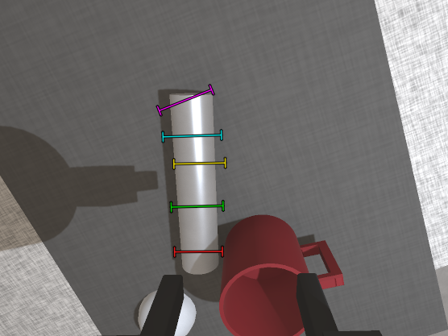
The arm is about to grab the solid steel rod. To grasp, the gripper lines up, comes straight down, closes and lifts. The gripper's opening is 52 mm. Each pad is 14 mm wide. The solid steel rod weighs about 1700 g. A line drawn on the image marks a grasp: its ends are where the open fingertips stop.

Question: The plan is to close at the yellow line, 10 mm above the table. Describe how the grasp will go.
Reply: It swings in the fingers, since they grip too far from its center of mass.
